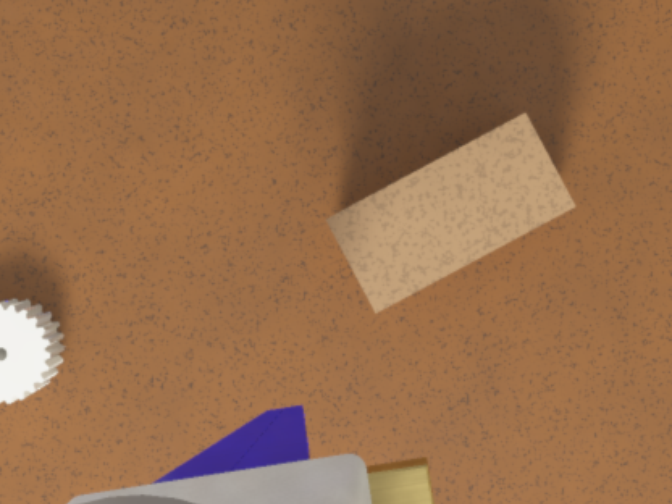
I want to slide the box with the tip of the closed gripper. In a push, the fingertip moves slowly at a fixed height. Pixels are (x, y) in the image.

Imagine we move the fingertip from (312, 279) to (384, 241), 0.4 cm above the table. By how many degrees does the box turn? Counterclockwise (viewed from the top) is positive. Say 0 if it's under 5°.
0
